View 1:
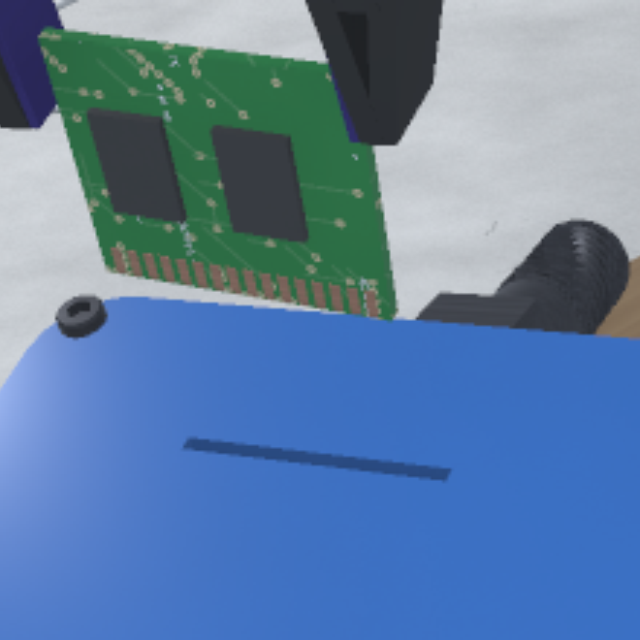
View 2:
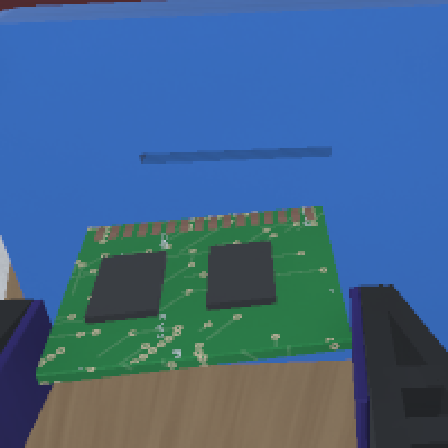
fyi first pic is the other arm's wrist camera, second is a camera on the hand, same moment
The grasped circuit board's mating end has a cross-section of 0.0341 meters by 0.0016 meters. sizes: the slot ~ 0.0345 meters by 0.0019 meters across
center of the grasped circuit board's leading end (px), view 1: (249, 292)
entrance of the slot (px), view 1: (312, 458)
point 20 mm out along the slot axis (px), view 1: (267, 327)
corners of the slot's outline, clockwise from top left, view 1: (188, 437), (452, 468), (446, 481), (181, 448)
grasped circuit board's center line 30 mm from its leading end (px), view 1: (195, 54)
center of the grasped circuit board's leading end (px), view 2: (207, 220)
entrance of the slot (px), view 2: (235, 155)
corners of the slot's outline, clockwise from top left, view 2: (139, 154), (331, 146), (331, 156), (141, 163)
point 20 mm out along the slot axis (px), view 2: (221, 211)
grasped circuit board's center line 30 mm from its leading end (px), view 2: (198, 359)
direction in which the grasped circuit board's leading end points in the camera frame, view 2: [-0.13, -0.54, 0.83]
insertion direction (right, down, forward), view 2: [-0.02, -0.55, 0.83]
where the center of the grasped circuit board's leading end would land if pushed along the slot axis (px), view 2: (227, 151)
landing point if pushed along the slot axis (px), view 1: (304, 452)
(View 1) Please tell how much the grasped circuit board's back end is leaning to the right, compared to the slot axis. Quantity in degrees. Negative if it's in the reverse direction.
5
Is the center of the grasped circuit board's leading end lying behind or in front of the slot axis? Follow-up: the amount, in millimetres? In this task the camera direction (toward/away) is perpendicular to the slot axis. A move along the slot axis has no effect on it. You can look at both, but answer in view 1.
behind, 1.5 mm
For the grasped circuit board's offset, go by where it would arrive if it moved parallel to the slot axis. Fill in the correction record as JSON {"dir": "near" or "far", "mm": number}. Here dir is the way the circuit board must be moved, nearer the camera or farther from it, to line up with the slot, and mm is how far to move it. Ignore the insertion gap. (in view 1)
{"dir": "near", "mm": 1.5}
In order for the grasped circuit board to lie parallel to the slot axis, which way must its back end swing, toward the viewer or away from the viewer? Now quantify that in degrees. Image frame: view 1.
away, 4°
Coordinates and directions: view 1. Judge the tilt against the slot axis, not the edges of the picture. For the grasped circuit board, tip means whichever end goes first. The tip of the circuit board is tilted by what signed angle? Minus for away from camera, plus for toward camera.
-4°
